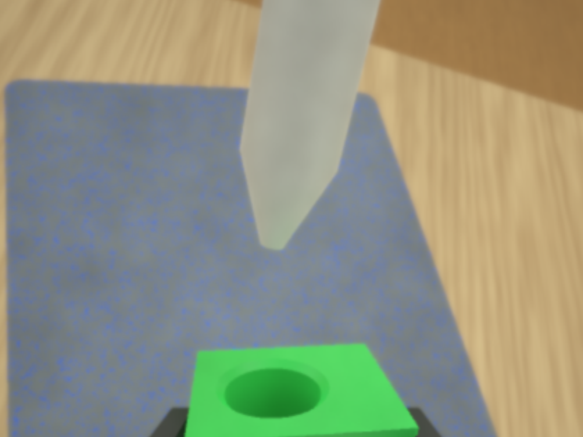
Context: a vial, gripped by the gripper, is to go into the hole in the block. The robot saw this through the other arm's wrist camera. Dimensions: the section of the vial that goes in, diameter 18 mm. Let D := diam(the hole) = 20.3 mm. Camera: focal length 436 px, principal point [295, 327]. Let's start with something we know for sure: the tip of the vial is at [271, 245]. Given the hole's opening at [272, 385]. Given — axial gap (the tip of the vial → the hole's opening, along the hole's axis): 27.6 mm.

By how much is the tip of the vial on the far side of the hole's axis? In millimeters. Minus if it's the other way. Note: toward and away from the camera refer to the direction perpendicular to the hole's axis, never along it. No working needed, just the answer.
7
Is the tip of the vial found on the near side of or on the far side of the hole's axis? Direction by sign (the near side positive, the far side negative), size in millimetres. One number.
-7
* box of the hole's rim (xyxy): [224, 362, 321, 413]
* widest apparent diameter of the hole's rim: 98 px
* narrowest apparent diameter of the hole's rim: 51 px
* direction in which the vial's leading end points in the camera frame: [-0.22, 0.88, 0.42]
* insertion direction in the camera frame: [-0.02, 0.92, 0.40]
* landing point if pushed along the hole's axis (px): [272, 368]
